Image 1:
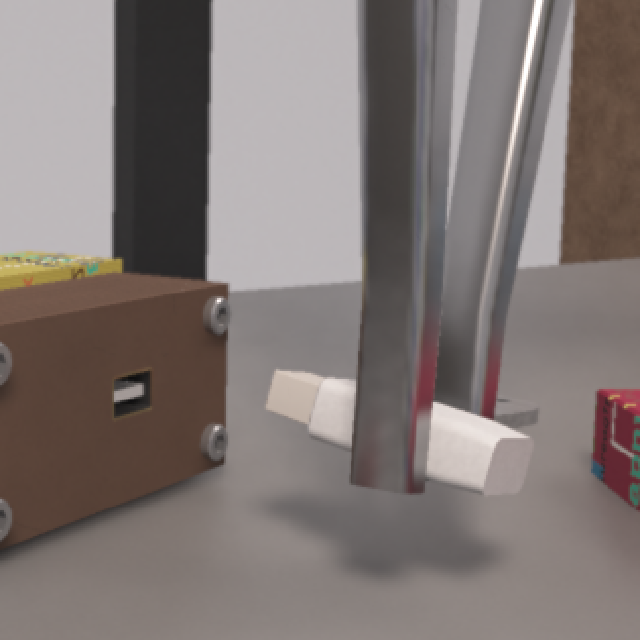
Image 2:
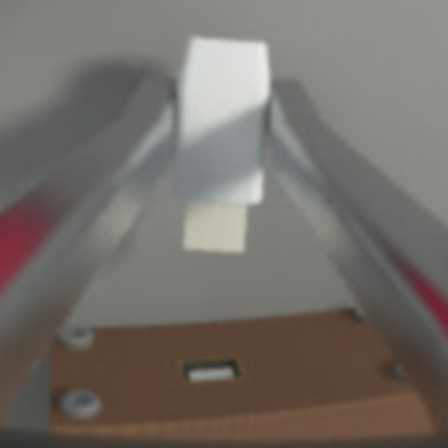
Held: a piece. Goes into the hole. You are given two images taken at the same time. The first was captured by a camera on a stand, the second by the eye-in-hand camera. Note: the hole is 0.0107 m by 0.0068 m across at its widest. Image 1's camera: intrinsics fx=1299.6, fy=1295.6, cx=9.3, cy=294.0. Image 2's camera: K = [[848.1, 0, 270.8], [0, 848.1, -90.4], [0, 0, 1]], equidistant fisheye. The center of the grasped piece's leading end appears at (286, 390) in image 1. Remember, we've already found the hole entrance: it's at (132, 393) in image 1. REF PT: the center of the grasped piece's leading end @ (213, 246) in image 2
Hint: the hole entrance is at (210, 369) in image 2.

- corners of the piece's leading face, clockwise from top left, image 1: (273, 369), (308, 372), (298, 410), (263, 409)
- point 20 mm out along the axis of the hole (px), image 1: (233, 410)
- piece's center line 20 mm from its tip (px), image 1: (401, 429)
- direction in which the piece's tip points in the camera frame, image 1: [-0.69, -0.23, 0.68]
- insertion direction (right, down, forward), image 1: [-0.75, -0.09, 0.65]
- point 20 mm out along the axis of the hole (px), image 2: (210, 280)
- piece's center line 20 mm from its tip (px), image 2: (220, 135)
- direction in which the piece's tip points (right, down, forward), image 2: [-0.07, 0.99, -0.11]
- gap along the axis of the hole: 29.2 mm
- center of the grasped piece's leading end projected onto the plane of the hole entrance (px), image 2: (213, 382)
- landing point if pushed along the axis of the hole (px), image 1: (134, 367)

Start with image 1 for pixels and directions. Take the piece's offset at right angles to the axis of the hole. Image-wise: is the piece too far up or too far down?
Too far up

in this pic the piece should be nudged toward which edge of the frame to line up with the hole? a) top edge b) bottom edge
b

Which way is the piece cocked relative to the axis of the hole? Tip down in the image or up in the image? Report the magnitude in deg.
9° up

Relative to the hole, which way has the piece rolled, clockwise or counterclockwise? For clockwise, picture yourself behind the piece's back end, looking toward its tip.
clockwise

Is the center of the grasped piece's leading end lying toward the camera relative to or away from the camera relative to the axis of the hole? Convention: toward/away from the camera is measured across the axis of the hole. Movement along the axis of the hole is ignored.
toward

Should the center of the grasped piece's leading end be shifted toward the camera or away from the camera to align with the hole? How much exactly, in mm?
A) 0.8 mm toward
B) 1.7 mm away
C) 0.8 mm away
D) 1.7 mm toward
C

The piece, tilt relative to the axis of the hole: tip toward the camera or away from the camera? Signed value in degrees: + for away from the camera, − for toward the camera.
2

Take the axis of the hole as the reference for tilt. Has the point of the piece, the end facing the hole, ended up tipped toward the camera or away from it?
Away from it
